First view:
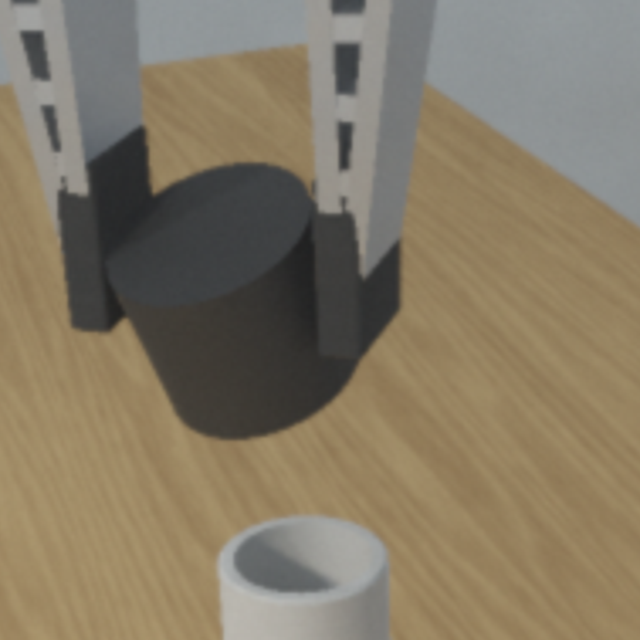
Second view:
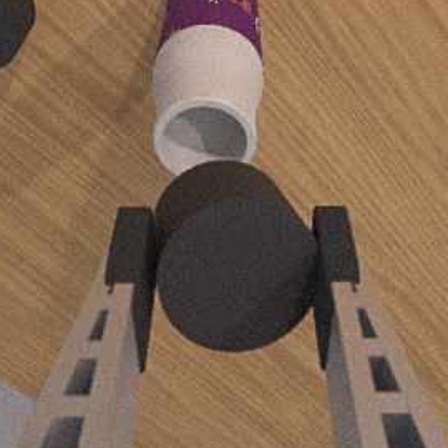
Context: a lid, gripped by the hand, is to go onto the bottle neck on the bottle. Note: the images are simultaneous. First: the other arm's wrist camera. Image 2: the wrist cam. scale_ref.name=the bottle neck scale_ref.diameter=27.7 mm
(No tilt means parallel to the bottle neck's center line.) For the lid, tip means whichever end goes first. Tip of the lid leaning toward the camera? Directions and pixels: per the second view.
No
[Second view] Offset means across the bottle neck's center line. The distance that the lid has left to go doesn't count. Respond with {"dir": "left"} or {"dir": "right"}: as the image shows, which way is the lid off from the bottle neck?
{"dir": "right"}
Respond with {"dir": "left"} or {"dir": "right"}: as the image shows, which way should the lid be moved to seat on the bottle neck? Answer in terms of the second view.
{"dir": "left"}
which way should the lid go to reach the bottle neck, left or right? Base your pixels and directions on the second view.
left
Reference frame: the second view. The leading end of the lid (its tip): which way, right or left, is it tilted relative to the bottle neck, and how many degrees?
Left, 8°
